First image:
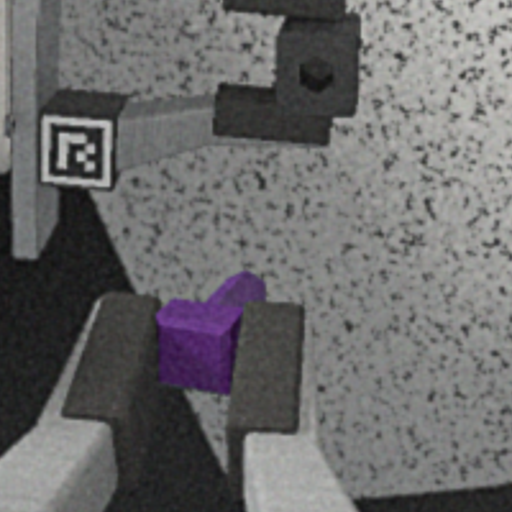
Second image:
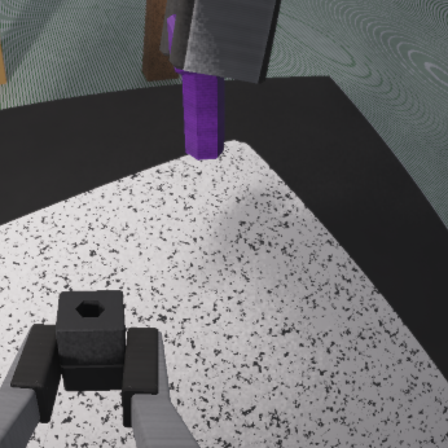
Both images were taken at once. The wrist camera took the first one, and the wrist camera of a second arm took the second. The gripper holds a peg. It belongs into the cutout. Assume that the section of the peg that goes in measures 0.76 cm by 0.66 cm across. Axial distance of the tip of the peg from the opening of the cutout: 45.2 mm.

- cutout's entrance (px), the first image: (316, 75)
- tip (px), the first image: (246, 291)
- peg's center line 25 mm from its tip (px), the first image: (193, 354)
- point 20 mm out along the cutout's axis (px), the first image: (308, 103)
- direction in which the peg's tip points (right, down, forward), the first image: [0.24, -0.23, 0.94]
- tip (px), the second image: (205, 151)
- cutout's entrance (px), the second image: (90, 308)
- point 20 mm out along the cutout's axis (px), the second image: (86, 242)
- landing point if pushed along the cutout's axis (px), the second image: (188, 326)
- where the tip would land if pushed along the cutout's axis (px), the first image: (276, 188)
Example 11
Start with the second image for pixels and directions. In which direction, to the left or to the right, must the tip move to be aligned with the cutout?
left
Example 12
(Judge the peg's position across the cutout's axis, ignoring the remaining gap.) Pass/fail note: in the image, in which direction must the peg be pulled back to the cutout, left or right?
Left
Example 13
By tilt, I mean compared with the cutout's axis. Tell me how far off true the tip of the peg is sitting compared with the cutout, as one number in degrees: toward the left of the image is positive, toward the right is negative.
-6°
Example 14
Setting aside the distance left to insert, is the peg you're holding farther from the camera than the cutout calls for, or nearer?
Nearer
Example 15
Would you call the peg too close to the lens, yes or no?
Yes
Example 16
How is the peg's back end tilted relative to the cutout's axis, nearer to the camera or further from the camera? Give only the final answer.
nearer
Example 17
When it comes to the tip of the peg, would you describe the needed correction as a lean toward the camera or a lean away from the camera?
Toward
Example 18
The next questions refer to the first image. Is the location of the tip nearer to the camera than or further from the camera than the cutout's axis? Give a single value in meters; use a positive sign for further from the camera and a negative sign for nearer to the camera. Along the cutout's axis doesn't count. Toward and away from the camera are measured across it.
0.0256
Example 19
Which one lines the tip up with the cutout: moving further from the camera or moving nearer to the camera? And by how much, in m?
nearer, 0.0256 m
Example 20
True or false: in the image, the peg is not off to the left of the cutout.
False
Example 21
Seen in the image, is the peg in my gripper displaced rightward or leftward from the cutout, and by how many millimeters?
Leftward, 1.5 mm
